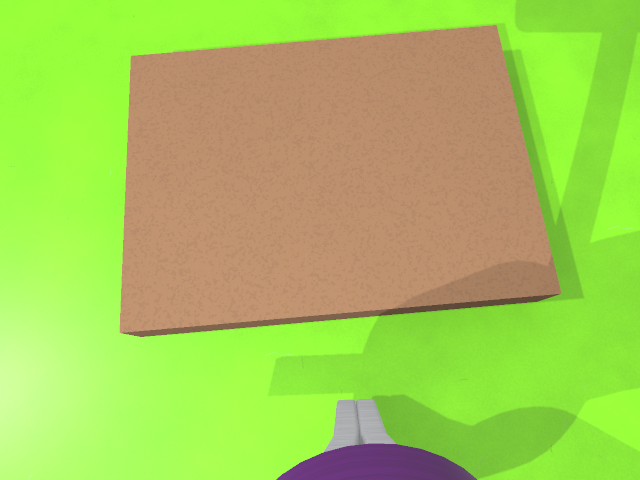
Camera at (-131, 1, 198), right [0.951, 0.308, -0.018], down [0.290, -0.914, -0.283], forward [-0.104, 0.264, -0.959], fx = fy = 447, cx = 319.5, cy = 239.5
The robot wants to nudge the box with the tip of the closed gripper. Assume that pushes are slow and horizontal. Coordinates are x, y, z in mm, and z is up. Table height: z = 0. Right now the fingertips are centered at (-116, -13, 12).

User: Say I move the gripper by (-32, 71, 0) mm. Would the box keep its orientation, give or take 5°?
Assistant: Yes

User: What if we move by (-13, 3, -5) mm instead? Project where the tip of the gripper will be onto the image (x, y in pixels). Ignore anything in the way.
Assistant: (326, 402)

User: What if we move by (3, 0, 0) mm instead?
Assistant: (364, 423)
